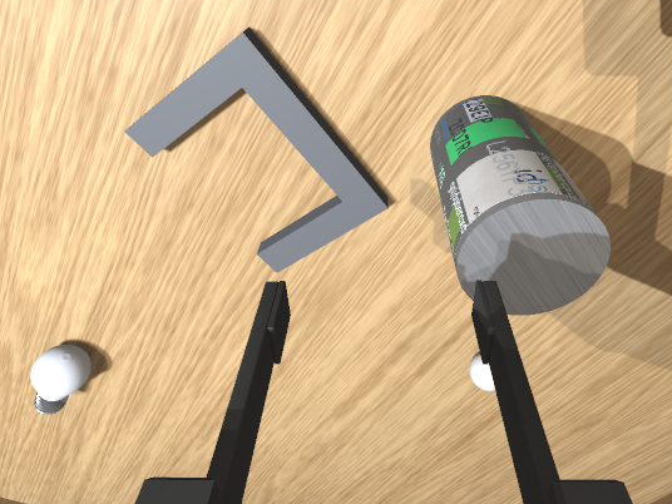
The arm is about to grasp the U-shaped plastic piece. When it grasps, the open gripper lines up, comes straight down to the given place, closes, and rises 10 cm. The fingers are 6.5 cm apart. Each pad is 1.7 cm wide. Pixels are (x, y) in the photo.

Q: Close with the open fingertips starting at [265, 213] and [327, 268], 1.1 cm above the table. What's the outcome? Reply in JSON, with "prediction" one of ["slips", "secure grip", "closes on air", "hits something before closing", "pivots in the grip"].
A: {"prediction": "secure grip"}
